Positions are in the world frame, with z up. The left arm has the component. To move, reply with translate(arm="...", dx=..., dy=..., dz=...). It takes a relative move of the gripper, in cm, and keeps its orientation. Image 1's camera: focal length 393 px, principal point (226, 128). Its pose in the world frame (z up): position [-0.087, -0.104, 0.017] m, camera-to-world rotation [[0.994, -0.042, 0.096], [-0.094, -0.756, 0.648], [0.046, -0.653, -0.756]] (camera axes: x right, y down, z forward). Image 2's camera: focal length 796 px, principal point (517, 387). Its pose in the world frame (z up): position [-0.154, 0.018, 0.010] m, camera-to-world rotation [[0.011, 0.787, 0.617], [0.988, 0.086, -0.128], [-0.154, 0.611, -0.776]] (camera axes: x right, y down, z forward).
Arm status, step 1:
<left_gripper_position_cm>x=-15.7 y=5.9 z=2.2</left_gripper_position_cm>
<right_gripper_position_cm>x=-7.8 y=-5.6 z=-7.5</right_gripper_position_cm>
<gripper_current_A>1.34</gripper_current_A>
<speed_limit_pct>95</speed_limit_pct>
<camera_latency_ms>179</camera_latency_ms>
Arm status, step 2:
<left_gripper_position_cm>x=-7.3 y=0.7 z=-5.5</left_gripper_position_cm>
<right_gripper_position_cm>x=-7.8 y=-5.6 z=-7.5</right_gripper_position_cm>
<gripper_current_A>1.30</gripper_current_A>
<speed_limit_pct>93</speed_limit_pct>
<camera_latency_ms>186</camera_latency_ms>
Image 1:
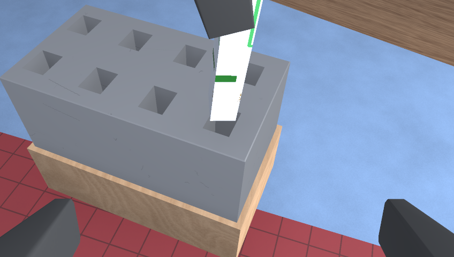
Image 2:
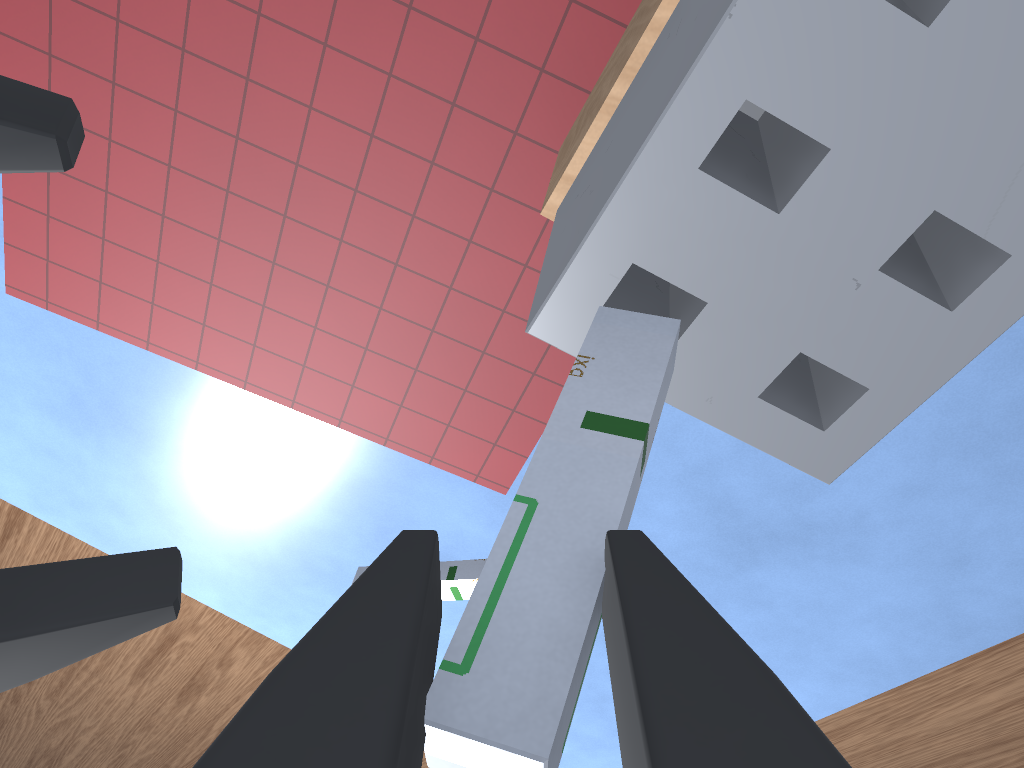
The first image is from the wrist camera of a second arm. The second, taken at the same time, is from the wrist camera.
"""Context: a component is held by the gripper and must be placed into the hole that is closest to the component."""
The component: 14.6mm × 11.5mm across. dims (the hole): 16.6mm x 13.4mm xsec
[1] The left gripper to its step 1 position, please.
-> translate(arm="left", dx=-8.4, dy=5.2, dz=7.7)
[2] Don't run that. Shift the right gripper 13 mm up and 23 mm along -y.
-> translate(arm="right", dx=0.0, dy=-2.3, dz=1.3)
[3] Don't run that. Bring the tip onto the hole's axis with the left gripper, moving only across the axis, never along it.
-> translate(arm="left", dx=0.1, dy=0.2, dz=0.0)
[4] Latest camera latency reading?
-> 186 ms
